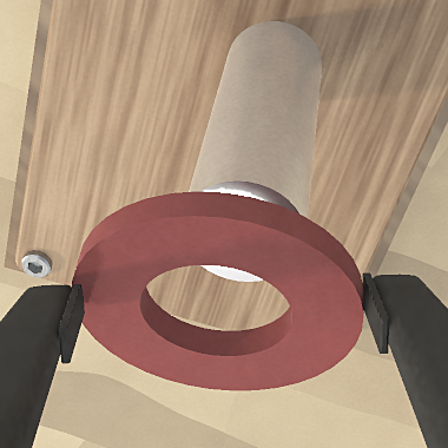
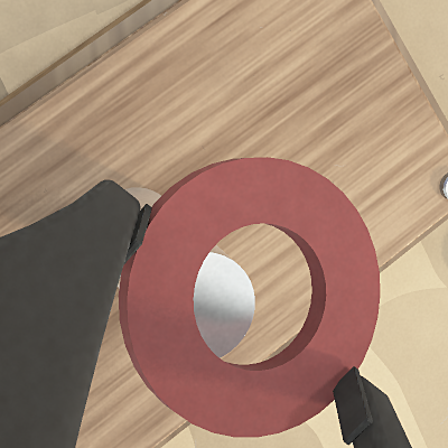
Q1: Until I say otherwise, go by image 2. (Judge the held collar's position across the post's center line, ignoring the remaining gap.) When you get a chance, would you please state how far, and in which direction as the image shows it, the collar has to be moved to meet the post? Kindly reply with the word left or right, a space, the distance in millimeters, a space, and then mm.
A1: left 7 mm

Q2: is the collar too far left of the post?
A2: no

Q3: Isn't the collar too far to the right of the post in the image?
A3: Yes

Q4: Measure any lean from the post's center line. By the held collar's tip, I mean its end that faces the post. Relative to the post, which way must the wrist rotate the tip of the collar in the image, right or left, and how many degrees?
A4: Right, 7 degrees

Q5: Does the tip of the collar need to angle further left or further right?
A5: Further right

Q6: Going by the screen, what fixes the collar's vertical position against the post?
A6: Bring it lower

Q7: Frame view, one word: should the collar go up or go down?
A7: down

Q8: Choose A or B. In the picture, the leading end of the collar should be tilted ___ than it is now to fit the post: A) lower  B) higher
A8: B

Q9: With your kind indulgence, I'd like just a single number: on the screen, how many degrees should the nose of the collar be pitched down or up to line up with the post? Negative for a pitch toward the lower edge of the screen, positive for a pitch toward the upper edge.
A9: +10°
